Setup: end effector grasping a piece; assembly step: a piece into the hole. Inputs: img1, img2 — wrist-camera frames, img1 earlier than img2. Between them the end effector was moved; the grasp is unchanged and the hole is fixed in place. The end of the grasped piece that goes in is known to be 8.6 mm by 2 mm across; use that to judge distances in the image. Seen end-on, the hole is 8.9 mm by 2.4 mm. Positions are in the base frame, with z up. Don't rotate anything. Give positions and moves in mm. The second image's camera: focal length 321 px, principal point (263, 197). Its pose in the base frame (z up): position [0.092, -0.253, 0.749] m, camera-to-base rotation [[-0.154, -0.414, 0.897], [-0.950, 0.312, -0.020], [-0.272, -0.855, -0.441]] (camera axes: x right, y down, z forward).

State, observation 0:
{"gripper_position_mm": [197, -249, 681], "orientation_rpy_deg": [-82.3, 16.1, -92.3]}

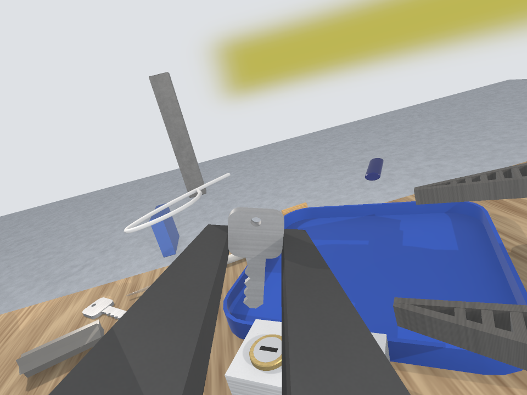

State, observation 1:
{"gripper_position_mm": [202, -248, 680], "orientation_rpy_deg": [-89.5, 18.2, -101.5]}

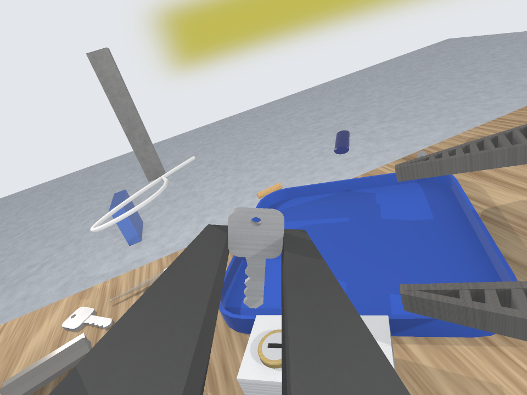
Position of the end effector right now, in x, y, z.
[202, -248, 680]
